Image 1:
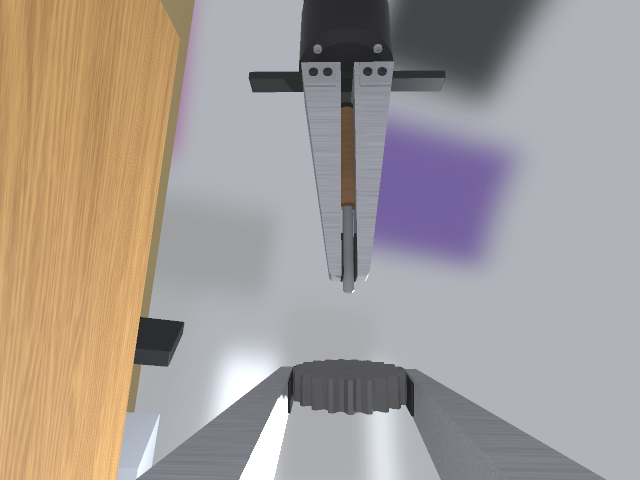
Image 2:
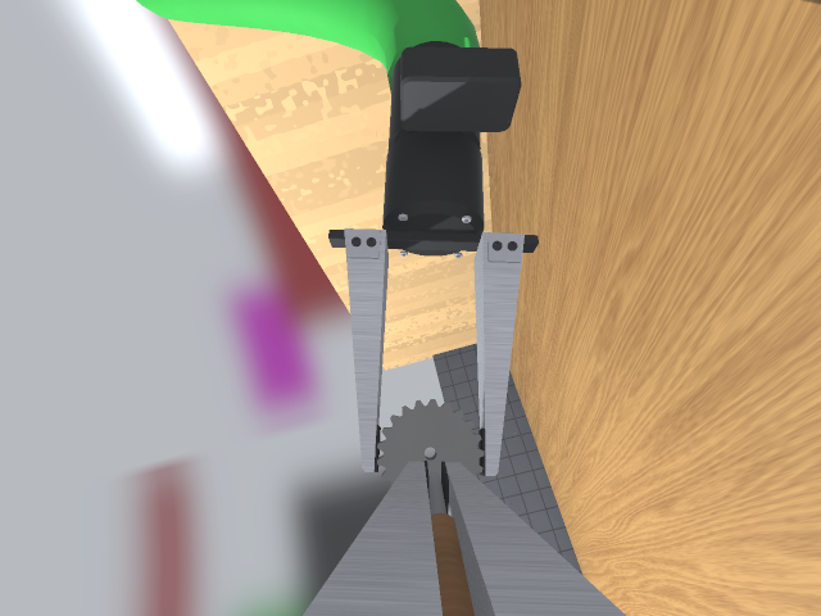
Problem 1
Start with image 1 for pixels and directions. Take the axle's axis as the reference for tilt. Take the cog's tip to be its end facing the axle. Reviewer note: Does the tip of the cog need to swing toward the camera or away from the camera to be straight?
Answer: The tip needs to swing 11° away from the camera.
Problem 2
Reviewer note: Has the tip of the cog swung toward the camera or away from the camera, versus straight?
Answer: The tip has swung 11° toward the camera.
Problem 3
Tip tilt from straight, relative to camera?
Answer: 11° toward the camera.
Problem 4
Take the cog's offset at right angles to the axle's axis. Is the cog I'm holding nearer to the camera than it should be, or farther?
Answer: It's farther than it should be.
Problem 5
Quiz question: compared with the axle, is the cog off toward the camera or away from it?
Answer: Away from it
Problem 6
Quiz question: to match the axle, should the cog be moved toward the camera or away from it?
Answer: Toward it
